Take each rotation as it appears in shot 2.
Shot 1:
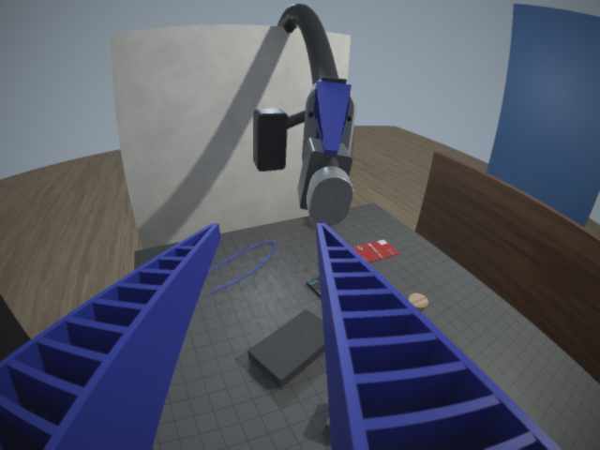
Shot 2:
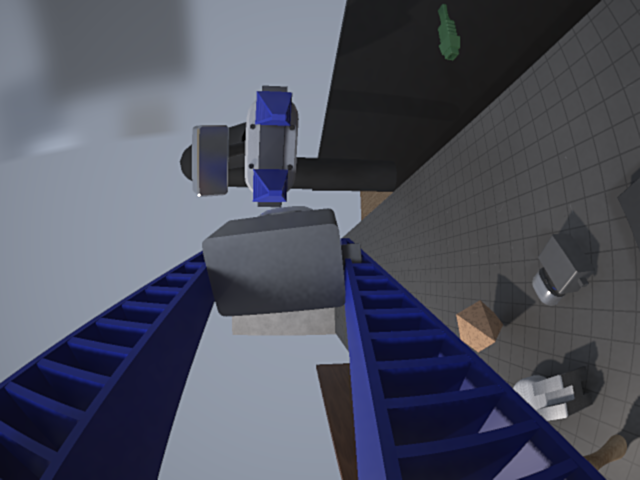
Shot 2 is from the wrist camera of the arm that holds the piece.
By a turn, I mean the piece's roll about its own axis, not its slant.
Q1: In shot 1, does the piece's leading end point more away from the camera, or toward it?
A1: Toward

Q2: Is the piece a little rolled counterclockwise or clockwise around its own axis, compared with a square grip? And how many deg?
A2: Counterclockwise, 7°
